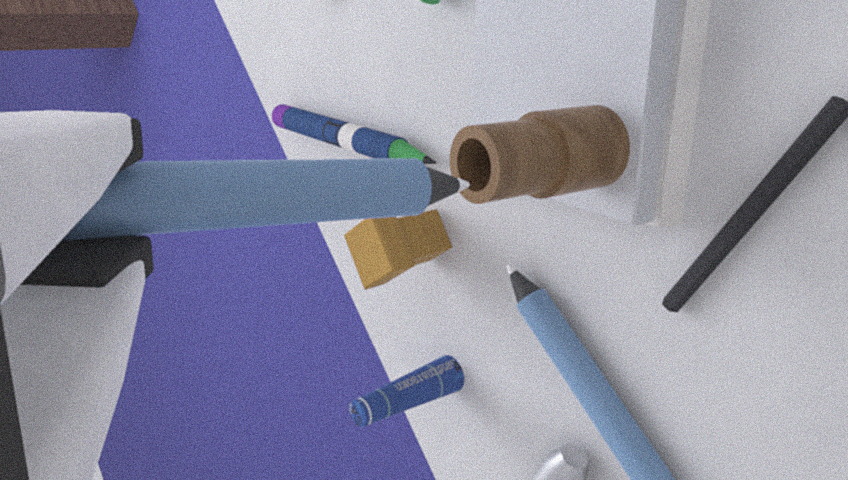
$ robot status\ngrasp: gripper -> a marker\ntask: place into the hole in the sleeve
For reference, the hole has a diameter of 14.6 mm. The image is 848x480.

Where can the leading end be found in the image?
[467, 184]
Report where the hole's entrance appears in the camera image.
[473, 165]
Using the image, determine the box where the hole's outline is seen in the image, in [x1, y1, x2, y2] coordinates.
[456, 138, 491, 191]
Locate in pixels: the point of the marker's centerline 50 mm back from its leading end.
[270, 192]
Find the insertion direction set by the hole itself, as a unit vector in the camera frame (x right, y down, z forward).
[0.81, -0.18, 0.56]
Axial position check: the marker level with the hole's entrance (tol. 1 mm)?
no
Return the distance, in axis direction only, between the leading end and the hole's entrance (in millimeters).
18 mm
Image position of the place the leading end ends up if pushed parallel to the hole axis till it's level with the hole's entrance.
[523, 174]
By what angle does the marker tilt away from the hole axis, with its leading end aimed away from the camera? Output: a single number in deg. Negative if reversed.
3
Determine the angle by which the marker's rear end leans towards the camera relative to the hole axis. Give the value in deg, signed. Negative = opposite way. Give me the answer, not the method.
3
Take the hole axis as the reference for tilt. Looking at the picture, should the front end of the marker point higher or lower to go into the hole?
higher
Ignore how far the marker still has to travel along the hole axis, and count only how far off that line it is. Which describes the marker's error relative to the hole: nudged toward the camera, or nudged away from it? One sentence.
It's nudged toward the camera.
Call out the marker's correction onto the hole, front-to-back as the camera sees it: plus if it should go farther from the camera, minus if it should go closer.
+19 mm
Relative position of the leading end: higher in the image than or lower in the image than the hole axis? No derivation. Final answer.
lower
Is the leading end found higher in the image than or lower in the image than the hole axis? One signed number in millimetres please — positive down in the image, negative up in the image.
5
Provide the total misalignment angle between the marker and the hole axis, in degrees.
6 degrees
